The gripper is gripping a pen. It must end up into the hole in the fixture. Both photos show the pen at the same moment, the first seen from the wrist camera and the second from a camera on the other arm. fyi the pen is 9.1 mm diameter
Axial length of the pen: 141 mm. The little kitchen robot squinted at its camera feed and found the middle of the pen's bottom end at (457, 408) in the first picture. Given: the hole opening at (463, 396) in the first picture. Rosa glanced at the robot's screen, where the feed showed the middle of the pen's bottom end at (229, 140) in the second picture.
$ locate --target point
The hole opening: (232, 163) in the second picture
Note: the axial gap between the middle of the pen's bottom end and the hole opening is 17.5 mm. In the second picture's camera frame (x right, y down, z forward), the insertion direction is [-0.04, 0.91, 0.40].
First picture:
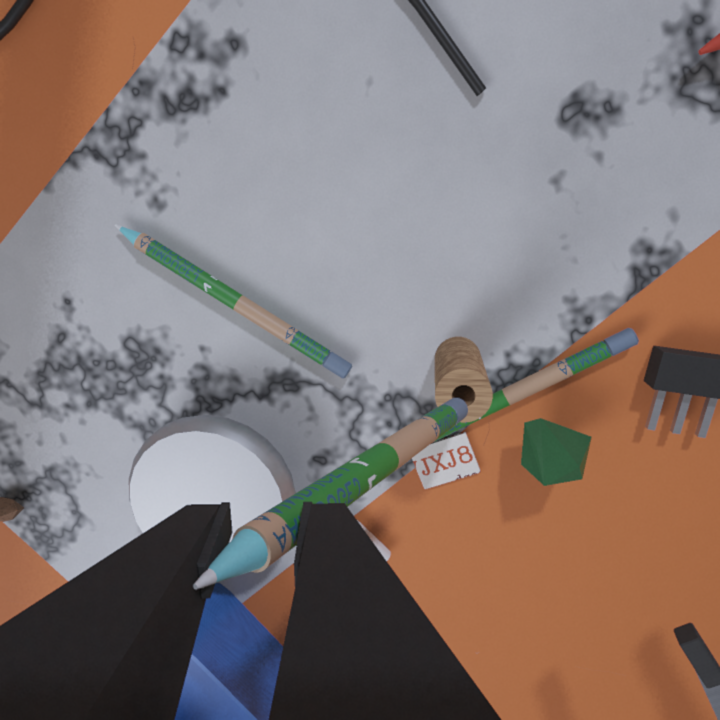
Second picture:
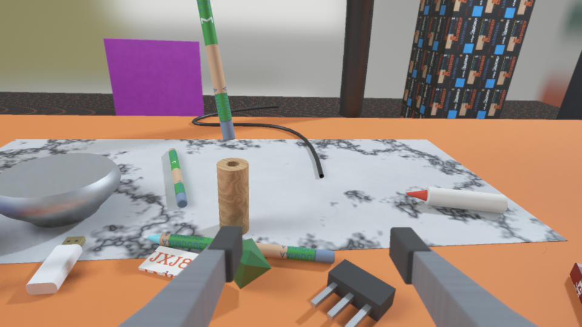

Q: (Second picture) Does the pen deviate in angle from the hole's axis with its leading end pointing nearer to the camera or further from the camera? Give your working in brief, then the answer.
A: If it were straight, the pen would be seen about 70° from end-on
It's seen about 89° from end-on
Its tail end leans 89 - 70 = 19° further from the camera, so its leading end points nearer to the camera
=> Nearer

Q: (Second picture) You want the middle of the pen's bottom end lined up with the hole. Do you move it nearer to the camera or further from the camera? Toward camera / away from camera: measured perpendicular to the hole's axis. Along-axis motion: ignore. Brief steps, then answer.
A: The second picture: leading end at (229, 140), hole at (232, 163)
The first picture: leading end at (457, 408), hole at (463, 396)
Let g be the gap along the axis, d the offset away from the second picture's camera, and s the offset to the right in the second picture
s ≈ -1.8 mm
In the second picture it looks 17.2 mm out along the axis: 0.91 g + 0.41 d = 17.2
In the first picture it looks 4.6 mm out along the axis: 0.34 g - 0.77 d - 0.54 s = 4.6
Solving: g = 17.5 mm, d = 3.0 mm
=> Nearer

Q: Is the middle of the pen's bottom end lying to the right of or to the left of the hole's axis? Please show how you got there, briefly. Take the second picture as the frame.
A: Leading end at (229, 140), hole at (232, 163)
Gap along the axis ≈ 17.5 mm
Pushed straight in, it lands at (230, 162)
Its miss has a component of 2.4 px to the left
Scale that way ≈ 1.37 px/mm
Offset = 2.4 / 1.37 = 1.8 mm
=> Left

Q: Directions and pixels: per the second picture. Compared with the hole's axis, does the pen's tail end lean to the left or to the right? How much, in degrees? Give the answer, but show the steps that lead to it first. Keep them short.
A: Leading end at (229, 140)
50 mm back along its center line: (216, 70)
If it were straight, that would be at (227, 69)
The difference has a component of 11.3 px to the left
At about 1.48 px/mm, that's 11.3 / 1.48 = 7.6 mm
Its tail end leans asin(7.6 / 50) = 9° that way, so its leading end points to the right
=> 9 degrees left
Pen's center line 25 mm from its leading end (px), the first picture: (435, 423)
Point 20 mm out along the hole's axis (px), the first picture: (466, 413)
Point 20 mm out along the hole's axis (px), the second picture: (232, 138)
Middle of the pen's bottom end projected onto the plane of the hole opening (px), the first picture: (455, 393)

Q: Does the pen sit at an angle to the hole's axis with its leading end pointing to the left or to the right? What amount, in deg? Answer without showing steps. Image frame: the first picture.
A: 19 degrees right

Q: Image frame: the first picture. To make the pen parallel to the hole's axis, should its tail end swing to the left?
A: No
